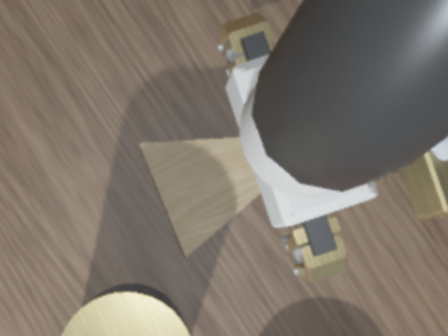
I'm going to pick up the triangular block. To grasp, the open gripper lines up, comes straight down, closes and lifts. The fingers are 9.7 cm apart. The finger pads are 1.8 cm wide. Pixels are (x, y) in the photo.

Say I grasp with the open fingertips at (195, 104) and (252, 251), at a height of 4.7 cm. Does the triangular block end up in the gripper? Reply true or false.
false
